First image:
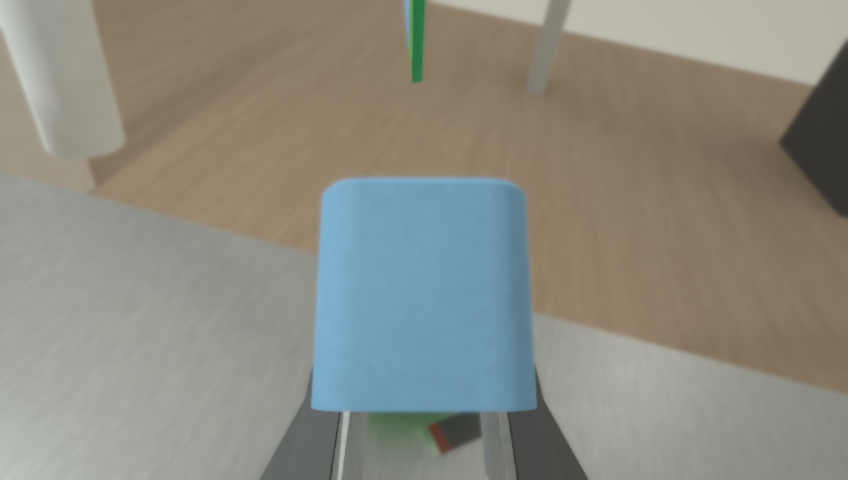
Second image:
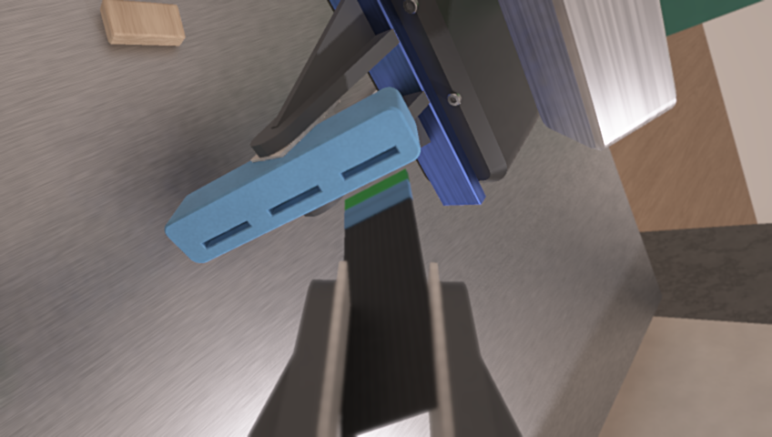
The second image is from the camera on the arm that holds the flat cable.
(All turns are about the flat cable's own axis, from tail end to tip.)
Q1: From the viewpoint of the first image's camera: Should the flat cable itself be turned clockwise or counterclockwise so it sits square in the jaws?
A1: Counterclockwise
